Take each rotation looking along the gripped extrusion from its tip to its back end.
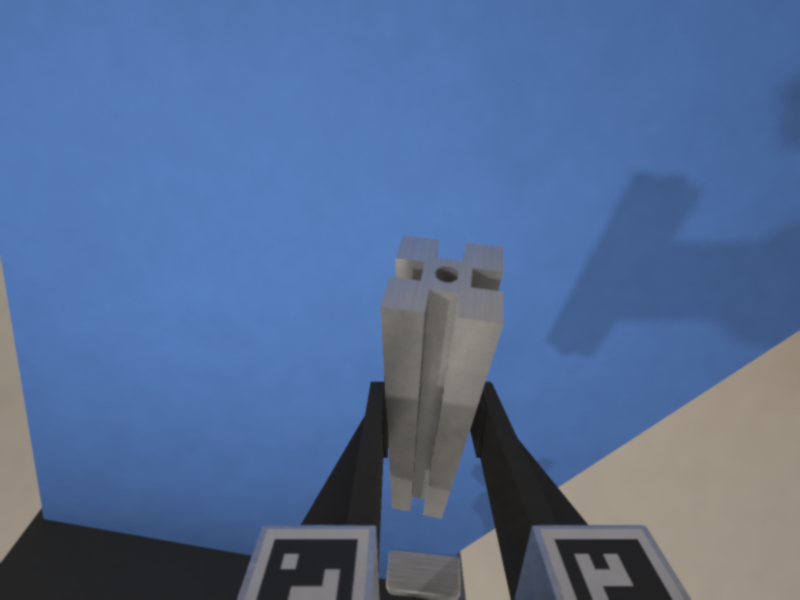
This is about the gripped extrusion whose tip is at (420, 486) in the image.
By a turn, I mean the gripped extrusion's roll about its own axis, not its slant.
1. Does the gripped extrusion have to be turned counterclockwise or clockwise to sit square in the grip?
Clockwise

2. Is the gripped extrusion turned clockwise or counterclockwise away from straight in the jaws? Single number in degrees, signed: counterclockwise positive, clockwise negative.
11.0
